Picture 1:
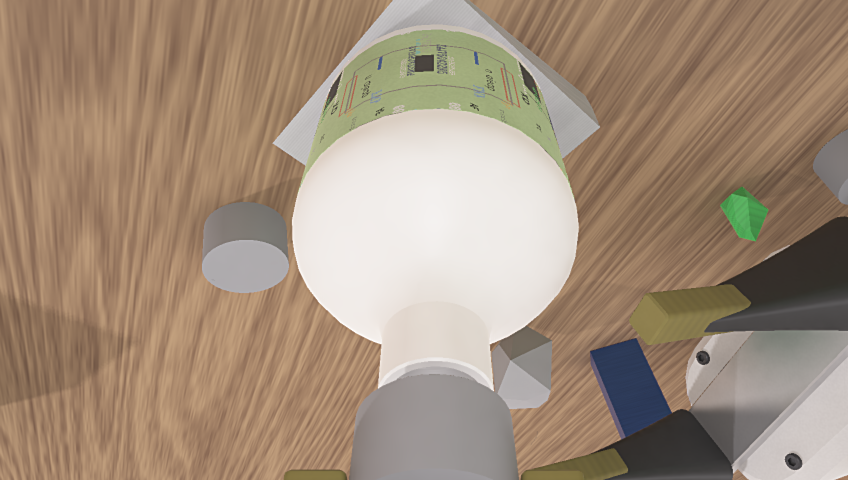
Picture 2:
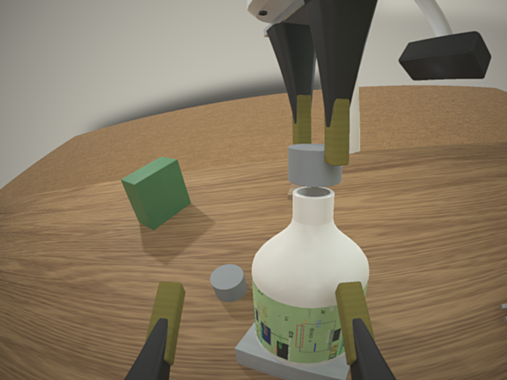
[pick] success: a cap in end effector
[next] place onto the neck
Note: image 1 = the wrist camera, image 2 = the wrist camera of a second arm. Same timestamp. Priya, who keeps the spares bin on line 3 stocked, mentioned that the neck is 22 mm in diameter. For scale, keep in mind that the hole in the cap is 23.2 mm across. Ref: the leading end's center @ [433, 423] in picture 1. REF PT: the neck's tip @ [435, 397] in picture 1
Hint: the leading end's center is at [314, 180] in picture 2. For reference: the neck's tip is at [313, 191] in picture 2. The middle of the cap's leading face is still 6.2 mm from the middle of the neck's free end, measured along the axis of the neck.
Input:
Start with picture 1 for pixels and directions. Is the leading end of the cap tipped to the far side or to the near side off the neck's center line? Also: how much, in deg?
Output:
0 deg
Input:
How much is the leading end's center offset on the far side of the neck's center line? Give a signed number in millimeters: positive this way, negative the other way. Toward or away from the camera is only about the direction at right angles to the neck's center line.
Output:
-0.8
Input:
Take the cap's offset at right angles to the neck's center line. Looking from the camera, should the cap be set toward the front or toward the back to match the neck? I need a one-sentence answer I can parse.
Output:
It should be set toward the back.
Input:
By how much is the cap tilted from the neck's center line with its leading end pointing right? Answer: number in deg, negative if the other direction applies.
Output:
0
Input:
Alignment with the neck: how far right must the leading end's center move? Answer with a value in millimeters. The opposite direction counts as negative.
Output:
0.4
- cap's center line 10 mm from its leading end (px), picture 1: [433, 474]
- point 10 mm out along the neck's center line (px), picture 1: [435, 444]
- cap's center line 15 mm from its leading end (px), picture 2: [315, 151]
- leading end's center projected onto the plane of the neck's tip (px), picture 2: [314, 191]
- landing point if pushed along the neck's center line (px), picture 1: [433, 395]
